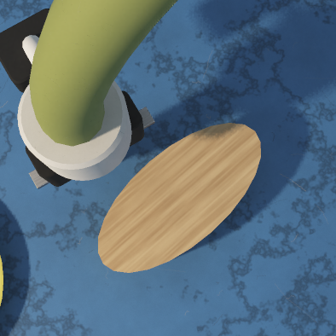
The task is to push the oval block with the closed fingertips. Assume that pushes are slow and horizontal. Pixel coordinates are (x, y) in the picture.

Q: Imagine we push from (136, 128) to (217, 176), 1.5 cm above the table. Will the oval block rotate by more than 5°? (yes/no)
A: yes
